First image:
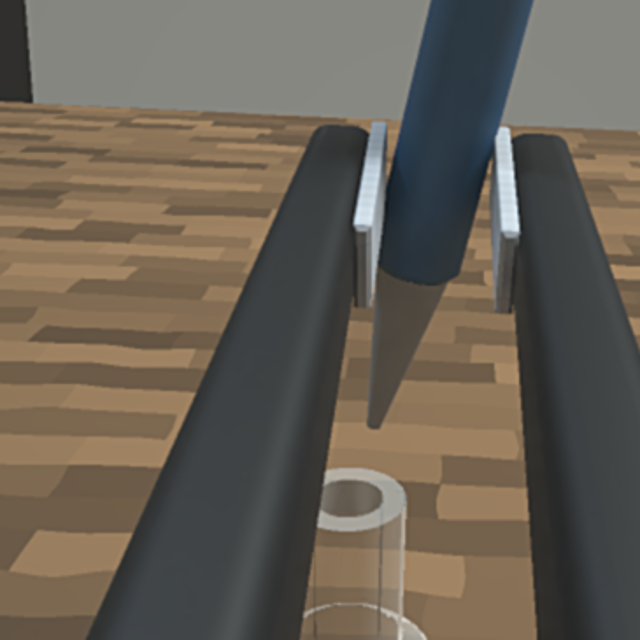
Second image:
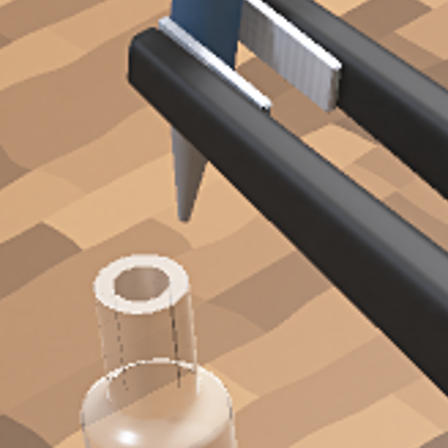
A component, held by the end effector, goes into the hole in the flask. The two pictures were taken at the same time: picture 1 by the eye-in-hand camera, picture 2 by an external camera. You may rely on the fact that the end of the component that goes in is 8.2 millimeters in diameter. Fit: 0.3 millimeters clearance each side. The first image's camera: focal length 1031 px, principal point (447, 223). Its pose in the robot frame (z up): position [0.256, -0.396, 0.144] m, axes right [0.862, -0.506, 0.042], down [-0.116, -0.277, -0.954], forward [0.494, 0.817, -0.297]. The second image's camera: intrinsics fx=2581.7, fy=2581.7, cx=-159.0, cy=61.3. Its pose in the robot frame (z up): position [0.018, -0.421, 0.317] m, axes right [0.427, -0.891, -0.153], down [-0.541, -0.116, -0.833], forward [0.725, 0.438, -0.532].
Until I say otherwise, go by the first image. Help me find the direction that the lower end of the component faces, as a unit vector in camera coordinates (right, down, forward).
[-0.24, 0.92, 0.31]
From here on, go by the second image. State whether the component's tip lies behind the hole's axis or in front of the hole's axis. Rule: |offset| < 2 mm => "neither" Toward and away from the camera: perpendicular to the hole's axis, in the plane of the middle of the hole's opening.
In front
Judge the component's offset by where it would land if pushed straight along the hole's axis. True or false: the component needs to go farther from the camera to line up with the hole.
True
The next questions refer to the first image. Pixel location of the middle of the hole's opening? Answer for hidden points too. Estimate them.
(348, 497)
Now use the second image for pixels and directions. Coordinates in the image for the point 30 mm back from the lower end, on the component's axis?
(203, 39)
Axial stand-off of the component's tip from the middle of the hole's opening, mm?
14.6 mm
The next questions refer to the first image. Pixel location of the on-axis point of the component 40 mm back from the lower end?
(458, 92)
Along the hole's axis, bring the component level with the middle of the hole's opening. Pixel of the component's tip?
(370, 535)
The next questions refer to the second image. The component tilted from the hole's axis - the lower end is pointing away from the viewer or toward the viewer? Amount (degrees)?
Toward, 6 degrees
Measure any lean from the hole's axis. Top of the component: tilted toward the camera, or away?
Away
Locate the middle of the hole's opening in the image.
(141, 283)
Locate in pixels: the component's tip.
(183, 219)
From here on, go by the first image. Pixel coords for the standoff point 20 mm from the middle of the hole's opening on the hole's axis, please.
(351, 352)
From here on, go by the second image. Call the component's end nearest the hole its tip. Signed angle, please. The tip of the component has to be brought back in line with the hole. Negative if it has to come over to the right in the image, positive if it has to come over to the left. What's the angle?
-10°
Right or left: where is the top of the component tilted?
right
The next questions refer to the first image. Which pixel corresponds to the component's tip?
(373, 426)
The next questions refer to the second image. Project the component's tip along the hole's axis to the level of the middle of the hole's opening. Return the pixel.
(191, 296)
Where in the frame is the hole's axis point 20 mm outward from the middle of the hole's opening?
(129, 178)
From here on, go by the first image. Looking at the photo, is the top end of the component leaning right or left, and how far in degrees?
Right, 11°
